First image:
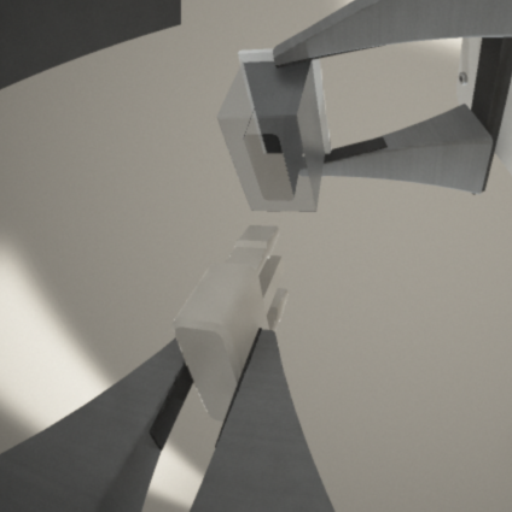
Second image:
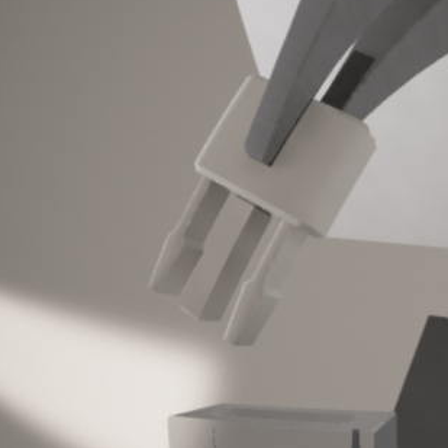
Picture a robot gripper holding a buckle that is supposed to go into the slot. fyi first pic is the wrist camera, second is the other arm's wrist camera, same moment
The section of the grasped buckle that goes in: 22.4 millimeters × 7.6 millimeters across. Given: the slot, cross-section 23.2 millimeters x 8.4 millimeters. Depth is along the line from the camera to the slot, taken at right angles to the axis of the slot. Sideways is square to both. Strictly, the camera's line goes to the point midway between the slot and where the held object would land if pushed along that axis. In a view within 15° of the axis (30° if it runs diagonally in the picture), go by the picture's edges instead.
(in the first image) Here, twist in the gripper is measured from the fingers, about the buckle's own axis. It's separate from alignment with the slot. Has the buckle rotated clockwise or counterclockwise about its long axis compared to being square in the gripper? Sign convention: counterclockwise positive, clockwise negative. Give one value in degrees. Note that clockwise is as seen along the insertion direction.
0
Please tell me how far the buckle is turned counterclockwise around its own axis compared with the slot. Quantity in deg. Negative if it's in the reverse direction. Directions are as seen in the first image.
0
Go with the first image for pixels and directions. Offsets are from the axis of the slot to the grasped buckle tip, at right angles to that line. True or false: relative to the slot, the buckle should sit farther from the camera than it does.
False
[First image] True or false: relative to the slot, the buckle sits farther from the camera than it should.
True
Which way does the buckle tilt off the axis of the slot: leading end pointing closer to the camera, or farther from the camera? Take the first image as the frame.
Farther
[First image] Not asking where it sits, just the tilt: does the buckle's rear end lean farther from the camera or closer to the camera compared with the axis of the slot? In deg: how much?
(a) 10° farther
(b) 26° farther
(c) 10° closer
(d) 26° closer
d
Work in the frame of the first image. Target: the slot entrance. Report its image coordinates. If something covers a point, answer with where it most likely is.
[270, 170]
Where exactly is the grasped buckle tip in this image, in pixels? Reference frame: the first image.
[269, 261]
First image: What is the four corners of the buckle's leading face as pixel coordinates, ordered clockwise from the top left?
[248, 225], [278, 226], [288, 295], [260, 293]
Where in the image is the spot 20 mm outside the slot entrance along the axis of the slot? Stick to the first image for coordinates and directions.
[253, 240]
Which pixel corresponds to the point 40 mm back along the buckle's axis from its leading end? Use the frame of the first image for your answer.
[214, 380]
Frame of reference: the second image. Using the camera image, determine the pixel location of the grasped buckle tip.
[199, 316]
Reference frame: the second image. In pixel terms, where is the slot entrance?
[284, 415]
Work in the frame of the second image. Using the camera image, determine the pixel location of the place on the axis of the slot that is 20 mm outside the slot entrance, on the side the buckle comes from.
[284, 286]
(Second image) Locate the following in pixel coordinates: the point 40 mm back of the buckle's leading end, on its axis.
[312, 107]
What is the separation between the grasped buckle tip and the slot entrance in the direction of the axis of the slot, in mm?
15.3 mm
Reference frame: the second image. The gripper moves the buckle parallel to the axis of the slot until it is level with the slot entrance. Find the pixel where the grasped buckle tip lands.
[199, 407]
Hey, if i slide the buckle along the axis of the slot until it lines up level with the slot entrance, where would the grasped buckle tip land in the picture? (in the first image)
[278, 212]
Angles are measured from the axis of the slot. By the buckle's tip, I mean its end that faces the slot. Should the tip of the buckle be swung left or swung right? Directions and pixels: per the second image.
It should be swung right.
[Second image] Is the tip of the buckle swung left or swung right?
It's swung left.
